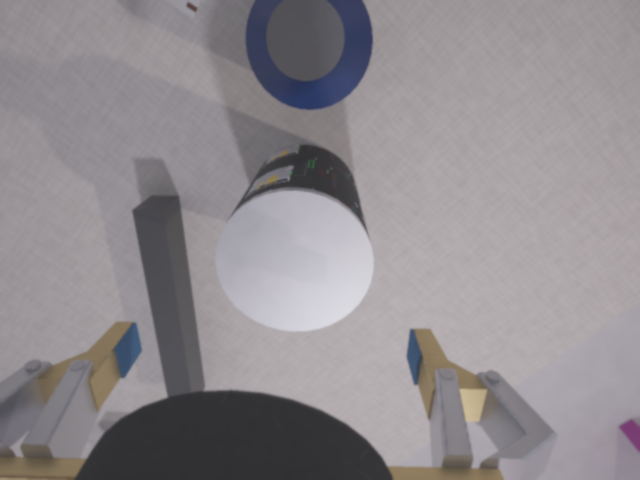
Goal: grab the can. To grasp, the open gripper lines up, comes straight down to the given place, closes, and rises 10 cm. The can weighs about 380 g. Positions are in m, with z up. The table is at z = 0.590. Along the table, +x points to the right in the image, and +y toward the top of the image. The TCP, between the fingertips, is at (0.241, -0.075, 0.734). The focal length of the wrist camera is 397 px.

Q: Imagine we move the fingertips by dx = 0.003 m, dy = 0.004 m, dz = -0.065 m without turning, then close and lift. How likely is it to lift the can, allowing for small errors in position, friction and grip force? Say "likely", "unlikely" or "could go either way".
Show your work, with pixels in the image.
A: Open fingertips: (194, 256) and (392, 260)
Their height above the table: 0.079 m
Way in: clear.
The fingers overlap it by 0.031 m from their tips.
Width at the pads: 0.073 m
Once gripped, the pads press on it about 5° from head-on.
Weight: about 380 g
Center of mass: (301, 223), 0.011 m horizontally from the middle of where it's gripped
The pads can hold that.
Answer: likely
